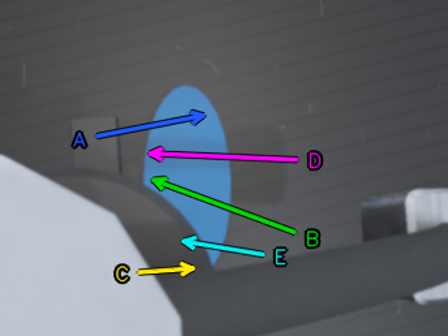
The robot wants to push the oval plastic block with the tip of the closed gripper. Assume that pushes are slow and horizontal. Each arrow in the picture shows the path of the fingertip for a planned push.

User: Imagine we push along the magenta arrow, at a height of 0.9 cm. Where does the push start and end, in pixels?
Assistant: From [296, 159] to [150, 153]

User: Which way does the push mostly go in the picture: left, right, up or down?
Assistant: left

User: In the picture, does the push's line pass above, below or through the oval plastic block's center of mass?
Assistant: Above it

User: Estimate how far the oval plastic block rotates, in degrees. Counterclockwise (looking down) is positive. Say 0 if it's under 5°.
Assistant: 43
